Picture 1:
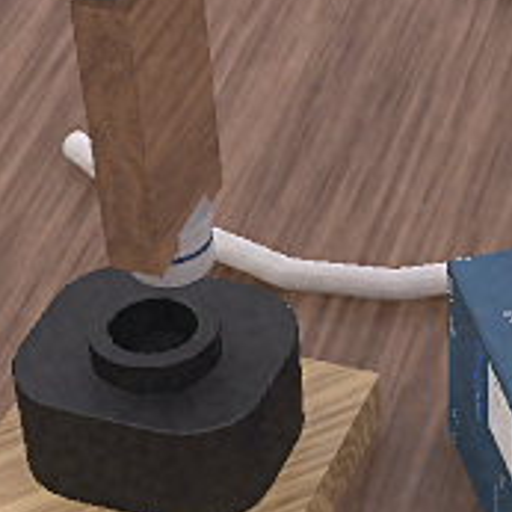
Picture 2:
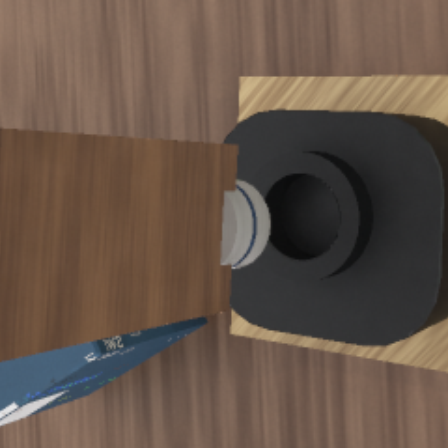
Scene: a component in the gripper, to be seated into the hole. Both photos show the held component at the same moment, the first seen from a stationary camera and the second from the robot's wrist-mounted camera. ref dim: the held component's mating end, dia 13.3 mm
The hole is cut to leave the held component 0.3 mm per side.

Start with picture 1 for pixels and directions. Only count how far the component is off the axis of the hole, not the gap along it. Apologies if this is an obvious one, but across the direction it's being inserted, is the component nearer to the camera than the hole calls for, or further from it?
nearer
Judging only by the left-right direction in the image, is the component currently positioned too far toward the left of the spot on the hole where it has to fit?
No
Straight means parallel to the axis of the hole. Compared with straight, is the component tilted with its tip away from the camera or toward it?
It's tilted with its tip away from the camera.
